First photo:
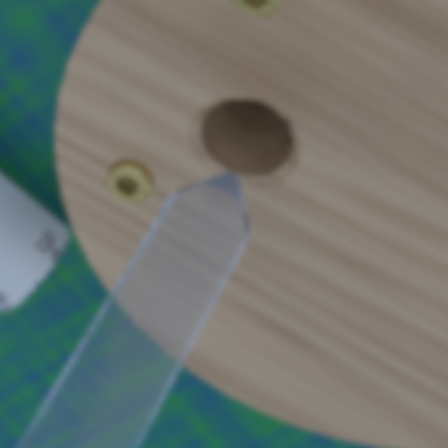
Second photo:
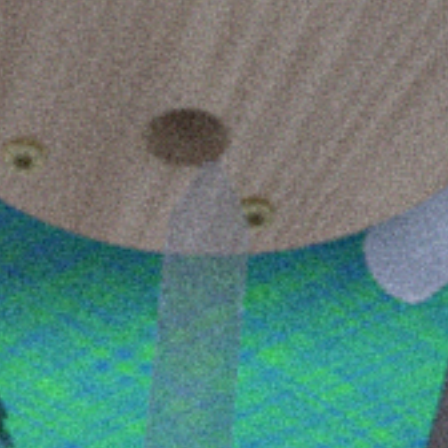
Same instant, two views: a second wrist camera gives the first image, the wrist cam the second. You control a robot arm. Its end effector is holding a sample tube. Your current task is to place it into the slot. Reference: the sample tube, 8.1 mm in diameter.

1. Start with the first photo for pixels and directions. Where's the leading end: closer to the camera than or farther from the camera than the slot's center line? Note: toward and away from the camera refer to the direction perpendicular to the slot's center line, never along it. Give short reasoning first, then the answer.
The first photo: leading end at (230,181), slot at (244,143)
The second photo: leading end at (213,166), slot at (186,145)
Let g be the gap along the axis, d the offset away from the first photo's camera, and s the offset to the right in the first photo
s ≈ 0.1 mm
In the first photo it looks 3.7 mm out along the axis: 0.62 g + 0.78 d = 3.7
In the second photo it looks 2.8 mm across the axis (right is positive): 0.99 d + 0.14 s = 2.8
Solving: g = 2.4 mm, d = 2.8 mm
Answer: Farther
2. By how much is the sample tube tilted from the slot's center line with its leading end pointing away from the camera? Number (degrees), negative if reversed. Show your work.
Leading end at (230,181)
30 mm back along its center line: (119,374)
If it were straight, that would be at (142,400)
The difference has a component of 14.8 px closer to the camera
At about 8.42 px/mm, that's 14.8 / 8.42 = 1.8 mm
Its rear end leans asin(1.8 / 30) = 3° that way, so its leading end points farther from the camera
Answer: 3
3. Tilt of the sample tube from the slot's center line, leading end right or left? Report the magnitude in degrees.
5 degrees right
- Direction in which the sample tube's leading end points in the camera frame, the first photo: [0.41, -0.56, 0.72]
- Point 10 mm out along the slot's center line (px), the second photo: (185,221)
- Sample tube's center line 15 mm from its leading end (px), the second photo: (202,290)
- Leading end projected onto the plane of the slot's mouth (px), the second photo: (214,147)
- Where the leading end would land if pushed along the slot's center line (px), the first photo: (236,165)
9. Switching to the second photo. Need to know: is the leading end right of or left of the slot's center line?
Right
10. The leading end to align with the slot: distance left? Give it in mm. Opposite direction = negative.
2.8
